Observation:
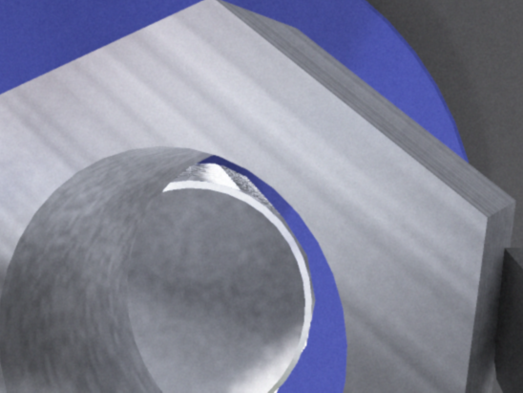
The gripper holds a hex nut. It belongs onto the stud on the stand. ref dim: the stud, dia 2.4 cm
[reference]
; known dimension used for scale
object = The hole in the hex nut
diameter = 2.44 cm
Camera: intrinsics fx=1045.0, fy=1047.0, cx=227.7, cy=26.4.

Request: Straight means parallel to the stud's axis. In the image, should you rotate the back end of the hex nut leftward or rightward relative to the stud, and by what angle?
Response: Rightward, 21°
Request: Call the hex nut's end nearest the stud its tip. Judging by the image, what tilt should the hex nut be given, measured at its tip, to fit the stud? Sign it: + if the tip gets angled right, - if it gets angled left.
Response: -21°
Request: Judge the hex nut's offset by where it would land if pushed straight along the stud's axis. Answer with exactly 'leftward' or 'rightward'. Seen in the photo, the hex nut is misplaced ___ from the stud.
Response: rightward
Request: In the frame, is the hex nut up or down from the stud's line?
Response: It's up from the line in the frame.
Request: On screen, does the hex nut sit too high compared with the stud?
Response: Yes
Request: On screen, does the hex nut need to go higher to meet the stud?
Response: No
